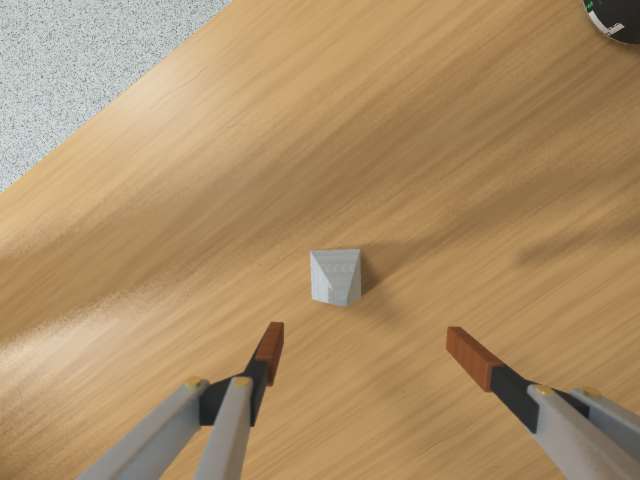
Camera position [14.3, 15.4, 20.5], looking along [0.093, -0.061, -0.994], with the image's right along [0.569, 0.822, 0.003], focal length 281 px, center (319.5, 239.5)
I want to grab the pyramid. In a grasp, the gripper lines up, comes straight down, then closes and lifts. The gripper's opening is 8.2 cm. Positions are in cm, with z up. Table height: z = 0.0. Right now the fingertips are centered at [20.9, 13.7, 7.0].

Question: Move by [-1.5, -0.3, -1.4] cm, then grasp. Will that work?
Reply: Yes

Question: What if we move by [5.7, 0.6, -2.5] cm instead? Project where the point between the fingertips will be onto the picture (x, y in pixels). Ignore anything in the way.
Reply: [418, 385]

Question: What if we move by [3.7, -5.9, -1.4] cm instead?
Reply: [311, 430]

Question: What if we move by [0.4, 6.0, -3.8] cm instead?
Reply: [438, 261]

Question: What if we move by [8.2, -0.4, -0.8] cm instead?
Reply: [437, 447]

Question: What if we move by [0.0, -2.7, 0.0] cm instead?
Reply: [320, 364]

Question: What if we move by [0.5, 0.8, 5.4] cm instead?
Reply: [423, 414]

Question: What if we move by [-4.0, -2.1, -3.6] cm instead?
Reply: [292, 277]

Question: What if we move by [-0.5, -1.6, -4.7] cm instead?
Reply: [330, 310]
